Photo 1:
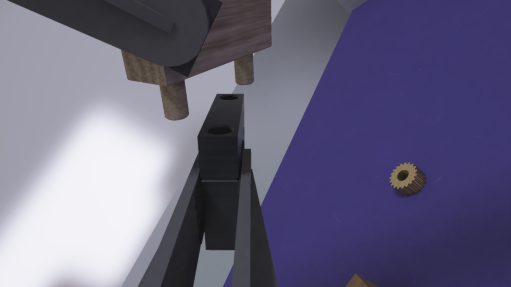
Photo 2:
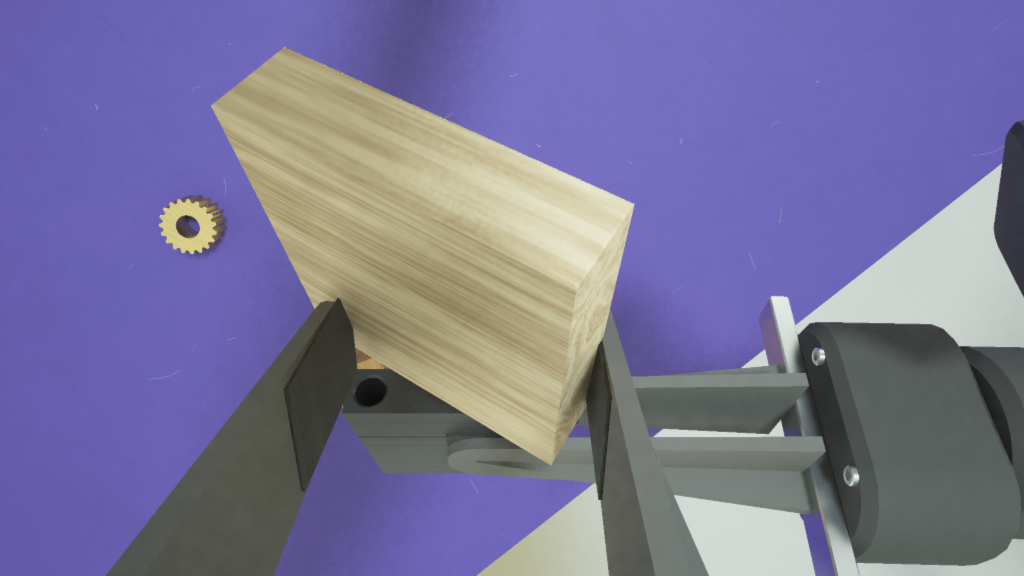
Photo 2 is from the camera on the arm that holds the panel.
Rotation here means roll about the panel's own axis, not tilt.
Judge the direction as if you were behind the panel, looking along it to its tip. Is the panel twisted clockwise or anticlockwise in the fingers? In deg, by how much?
clockwise, 30°

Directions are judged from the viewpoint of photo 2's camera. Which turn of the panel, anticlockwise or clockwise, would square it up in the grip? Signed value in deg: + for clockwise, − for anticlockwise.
-30
